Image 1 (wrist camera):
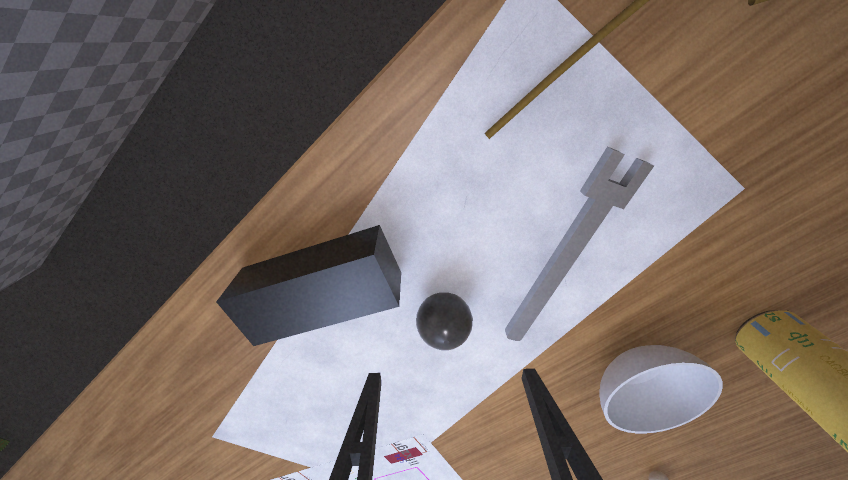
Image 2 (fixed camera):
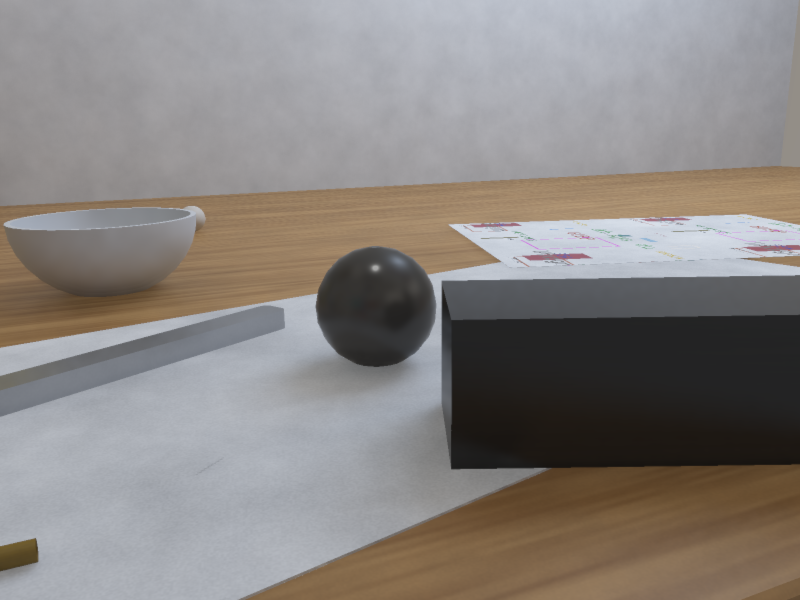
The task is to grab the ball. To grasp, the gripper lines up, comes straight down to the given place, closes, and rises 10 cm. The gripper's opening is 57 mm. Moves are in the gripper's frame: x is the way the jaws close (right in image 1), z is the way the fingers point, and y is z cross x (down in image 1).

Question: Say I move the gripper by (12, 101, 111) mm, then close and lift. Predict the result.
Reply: A finger catches its edge, and pushes it aside.

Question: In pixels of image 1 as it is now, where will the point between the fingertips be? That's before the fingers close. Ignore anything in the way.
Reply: (450, 341)

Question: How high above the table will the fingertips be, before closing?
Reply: 26 mm

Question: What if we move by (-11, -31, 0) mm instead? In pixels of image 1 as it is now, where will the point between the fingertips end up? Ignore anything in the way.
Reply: (423, 319)

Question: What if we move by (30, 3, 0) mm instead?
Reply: (525, 377)

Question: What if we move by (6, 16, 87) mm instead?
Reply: (448, 277)

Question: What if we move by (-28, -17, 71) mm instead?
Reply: (391, 248)

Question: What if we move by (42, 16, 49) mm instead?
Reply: (518, 317)

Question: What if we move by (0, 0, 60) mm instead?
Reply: (442, 283)

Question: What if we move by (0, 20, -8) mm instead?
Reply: (452, 423)

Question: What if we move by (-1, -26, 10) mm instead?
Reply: (447, 310)
